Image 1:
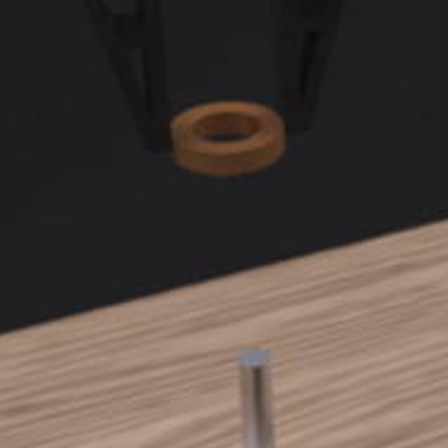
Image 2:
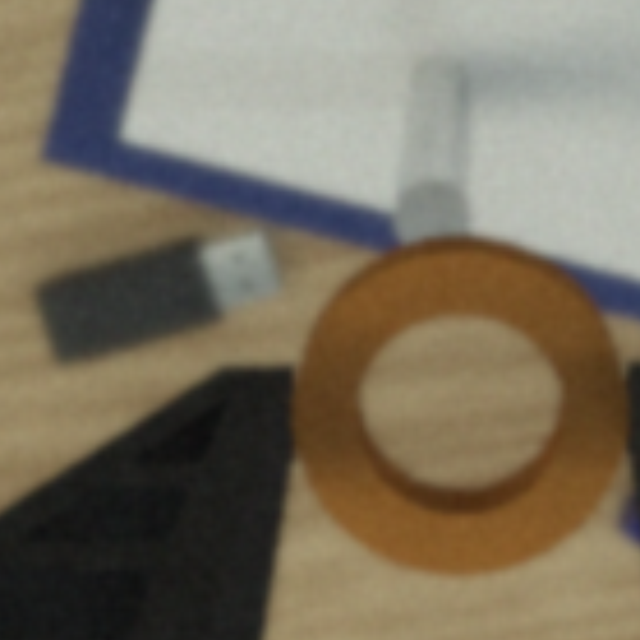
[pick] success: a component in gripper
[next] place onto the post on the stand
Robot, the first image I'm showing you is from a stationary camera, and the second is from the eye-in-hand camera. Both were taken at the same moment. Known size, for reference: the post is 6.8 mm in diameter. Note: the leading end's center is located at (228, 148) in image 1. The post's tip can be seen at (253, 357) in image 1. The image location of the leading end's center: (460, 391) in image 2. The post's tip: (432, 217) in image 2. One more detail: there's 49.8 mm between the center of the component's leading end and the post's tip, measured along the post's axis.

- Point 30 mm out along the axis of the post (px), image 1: (245, 232)
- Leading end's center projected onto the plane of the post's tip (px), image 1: (243, 364)
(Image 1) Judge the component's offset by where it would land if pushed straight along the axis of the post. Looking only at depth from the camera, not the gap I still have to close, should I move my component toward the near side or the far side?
Toward the far side.
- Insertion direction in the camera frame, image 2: [-0.01, -0.16, 0.99]
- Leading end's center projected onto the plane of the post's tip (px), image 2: (460, 198)
